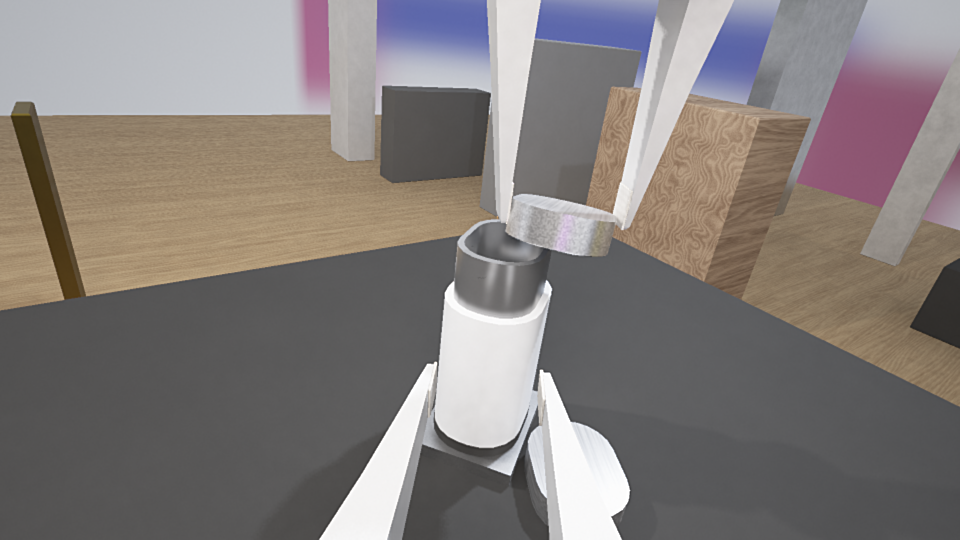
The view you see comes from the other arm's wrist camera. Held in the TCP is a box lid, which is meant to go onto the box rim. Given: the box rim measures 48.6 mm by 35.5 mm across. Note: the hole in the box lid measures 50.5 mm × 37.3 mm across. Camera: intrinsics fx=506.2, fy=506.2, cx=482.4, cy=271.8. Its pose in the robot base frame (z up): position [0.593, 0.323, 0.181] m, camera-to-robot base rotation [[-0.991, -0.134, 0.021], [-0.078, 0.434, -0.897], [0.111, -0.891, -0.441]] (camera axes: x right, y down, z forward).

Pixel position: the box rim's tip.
x=507, y=240
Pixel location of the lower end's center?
x=557, y=239
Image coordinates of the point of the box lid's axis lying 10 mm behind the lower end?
x=563, y=214
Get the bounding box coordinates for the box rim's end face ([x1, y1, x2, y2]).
[458, 219, 553, 265]
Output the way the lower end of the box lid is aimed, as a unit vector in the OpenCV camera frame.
[-0.20, 0.95, 0.25]
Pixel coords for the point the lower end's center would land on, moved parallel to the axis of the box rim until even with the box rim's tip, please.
x=555, y=252
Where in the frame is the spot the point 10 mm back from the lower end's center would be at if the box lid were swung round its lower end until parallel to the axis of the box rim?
x=562, y=215
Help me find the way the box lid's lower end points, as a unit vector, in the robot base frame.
[0.08, 0.20, -0.98]
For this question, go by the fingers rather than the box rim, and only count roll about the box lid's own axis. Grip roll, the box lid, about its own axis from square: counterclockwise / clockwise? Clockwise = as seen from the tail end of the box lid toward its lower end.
clockwise
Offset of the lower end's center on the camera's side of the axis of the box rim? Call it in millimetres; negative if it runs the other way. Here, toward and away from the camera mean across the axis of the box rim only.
4.6
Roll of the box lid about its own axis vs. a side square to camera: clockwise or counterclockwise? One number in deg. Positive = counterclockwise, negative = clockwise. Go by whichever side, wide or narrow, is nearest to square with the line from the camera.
-4
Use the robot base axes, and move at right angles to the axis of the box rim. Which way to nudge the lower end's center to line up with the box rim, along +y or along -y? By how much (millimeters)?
6.0 mm -y
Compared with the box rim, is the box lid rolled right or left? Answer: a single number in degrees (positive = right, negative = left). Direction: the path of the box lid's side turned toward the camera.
3
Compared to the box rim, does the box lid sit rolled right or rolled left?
right
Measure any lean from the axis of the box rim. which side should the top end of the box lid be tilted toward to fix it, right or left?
left
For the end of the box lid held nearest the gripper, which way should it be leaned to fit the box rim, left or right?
left
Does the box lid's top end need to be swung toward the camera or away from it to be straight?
The top end needs to be swung toward the camera.
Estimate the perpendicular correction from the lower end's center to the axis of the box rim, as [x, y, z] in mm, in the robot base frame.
[19.7, -6.0, 0.0]
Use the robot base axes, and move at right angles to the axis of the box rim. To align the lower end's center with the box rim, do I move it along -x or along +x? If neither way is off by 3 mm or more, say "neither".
+x
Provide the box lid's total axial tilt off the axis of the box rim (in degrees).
13
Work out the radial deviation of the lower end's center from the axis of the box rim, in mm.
20.6
